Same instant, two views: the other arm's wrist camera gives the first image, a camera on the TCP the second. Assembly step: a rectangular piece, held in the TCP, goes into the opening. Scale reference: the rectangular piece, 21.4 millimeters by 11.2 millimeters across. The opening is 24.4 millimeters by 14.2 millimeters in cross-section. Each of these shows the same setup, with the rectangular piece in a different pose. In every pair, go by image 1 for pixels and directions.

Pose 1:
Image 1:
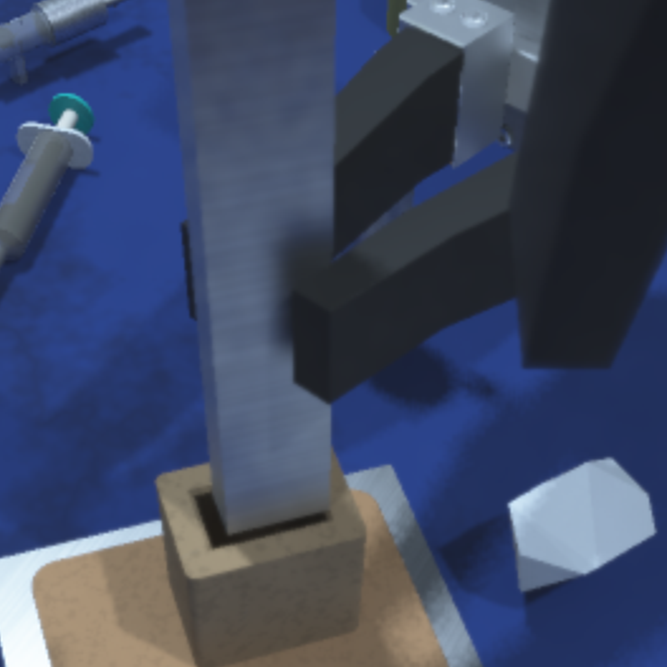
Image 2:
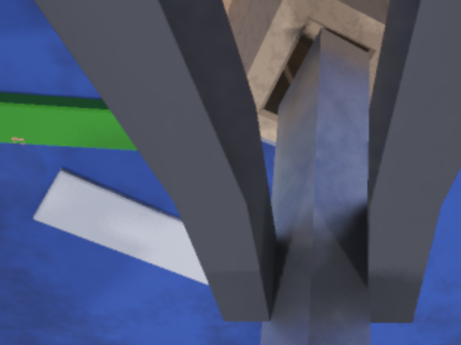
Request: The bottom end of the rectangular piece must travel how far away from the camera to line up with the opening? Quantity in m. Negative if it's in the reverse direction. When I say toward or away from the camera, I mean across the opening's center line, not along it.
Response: 0.000
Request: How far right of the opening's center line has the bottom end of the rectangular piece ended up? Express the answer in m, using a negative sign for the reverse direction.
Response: +0.002
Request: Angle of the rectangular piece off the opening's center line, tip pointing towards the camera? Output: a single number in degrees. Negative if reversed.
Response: +5

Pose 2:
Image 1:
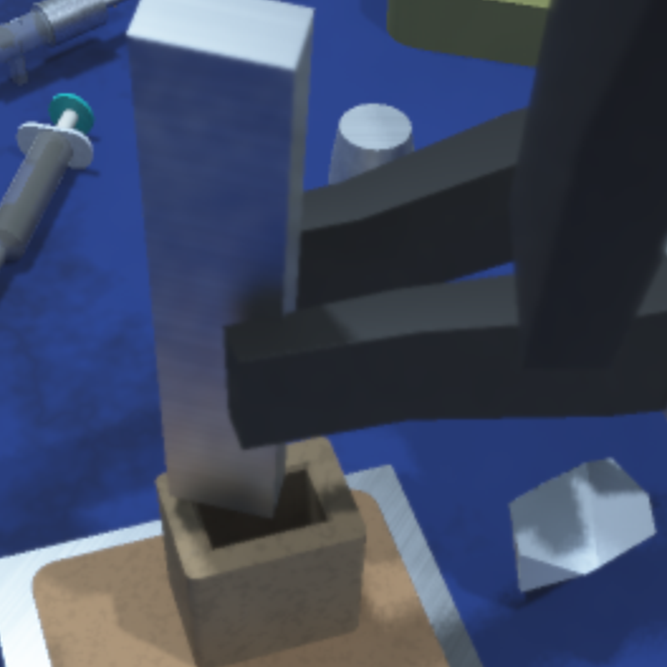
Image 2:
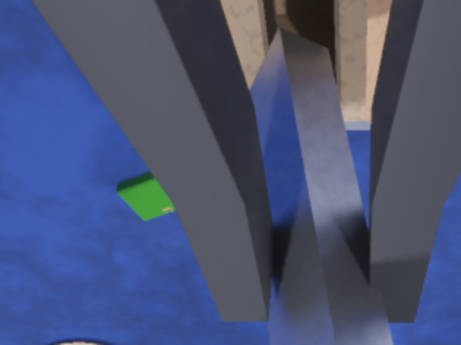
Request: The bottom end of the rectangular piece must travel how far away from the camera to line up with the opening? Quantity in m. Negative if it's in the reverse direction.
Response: -0.003
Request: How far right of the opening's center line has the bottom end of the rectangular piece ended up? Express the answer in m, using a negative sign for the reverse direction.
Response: -0.006
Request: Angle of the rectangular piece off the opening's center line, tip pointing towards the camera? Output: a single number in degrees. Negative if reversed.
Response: -7

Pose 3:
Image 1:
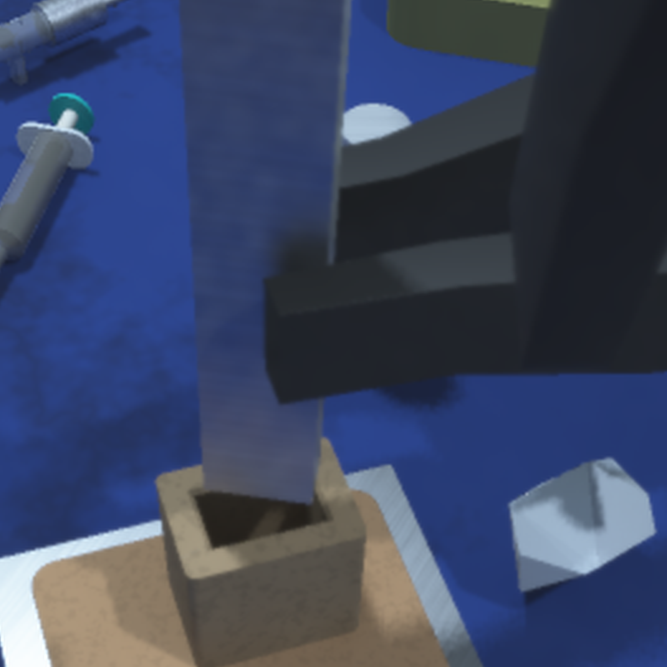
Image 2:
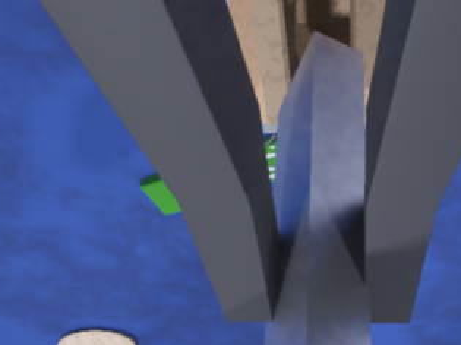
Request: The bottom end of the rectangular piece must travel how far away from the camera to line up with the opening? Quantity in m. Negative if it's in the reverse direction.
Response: 0.000
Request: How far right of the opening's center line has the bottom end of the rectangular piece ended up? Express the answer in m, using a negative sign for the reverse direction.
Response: +0.001
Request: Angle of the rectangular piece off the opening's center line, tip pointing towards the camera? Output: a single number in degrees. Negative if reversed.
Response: -1

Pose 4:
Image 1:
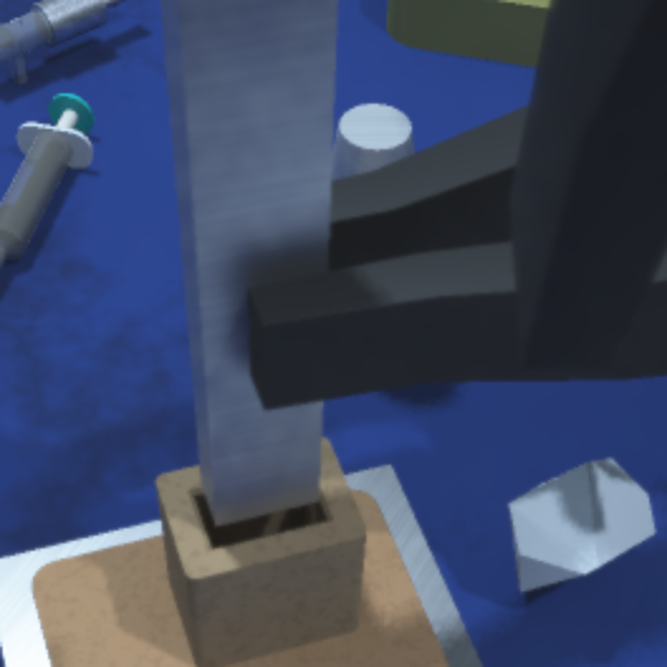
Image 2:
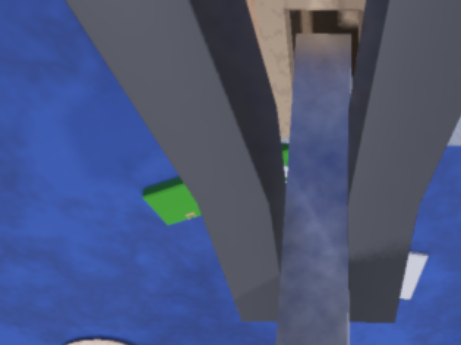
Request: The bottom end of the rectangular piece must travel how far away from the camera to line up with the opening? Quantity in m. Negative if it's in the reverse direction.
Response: 0.000
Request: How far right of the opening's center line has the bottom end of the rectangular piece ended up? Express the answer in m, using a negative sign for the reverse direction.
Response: 0.000
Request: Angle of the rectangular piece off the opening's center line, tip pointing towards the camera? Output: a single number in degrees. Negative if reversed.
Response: 0

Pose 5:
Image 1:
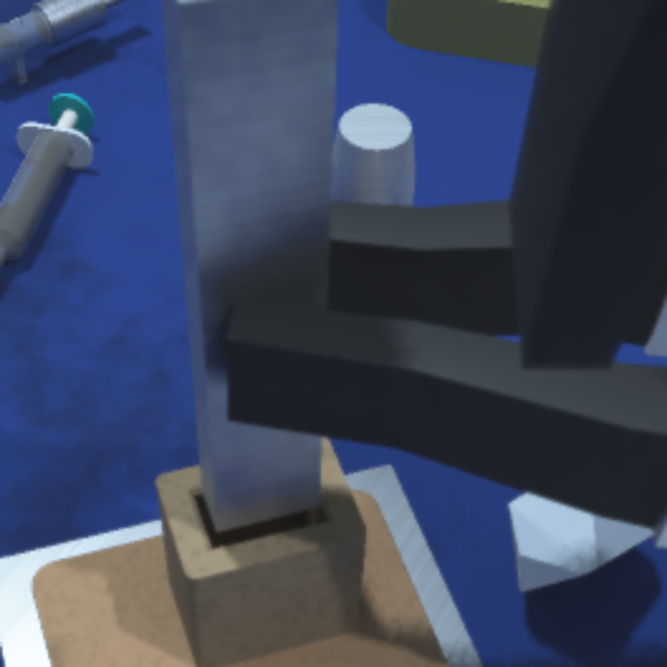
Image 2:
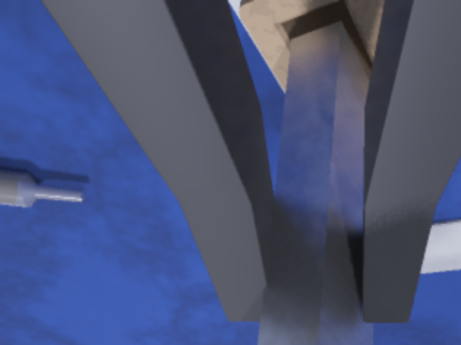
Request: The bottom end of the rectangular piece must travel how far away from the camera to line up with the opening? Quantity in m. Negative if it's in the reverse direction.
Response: 0.000
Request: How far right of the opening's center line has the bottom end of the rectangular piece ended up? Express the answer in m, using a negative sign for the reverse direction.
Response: 0.000
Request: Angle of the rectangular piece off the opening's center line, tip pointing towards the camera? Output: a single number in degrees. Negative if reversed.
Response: 0

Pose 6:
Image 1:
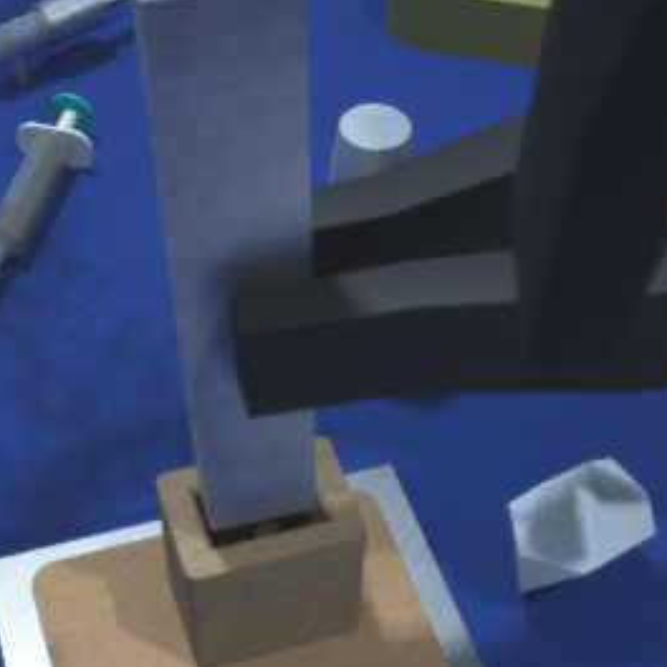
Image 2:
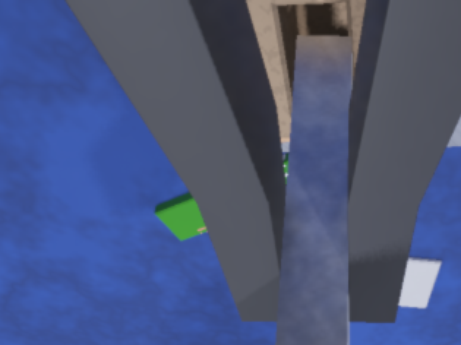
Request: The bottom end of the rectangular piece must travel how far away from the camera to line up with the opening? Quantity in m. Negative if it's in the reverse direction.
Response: +0.002
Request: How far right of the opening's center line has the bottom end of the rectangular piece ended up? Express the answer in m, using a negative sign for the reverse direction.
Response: -0.001
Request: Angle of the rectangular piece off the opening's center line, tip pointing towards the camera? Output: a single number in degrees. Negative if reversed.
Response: 0
